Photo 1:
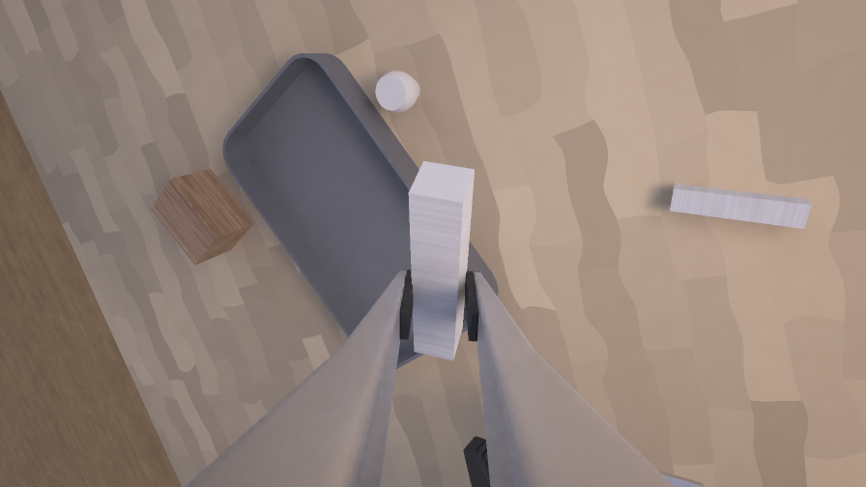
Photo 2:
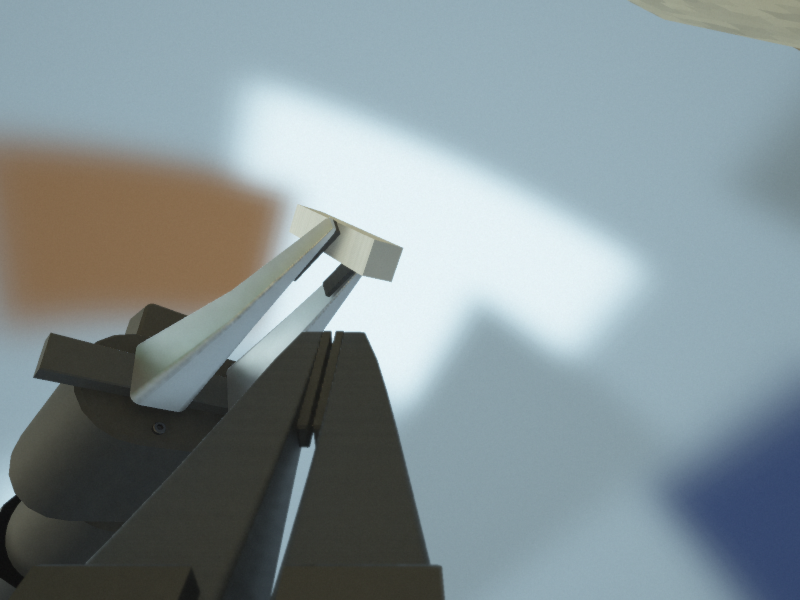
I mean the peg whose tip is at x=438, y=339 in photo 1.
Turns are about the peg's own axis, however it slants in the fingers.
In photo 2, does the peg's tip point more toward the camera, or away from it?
Toward

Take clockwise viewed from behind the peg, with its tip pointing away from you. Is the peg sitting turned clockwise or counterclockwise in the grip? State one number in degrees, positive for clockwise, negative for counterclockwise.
13.4

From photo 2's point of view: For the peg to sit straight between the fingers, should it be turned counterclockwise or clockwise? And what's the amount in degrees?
Clockwise, 13.4°

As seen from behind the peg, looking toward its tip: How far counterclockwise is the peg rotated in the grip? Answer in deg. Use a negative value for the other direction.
-13.4

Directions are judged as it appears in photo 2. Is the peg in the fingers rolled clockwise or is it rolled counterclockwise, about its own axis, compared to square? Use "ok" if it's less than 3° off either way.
Counterclockwise
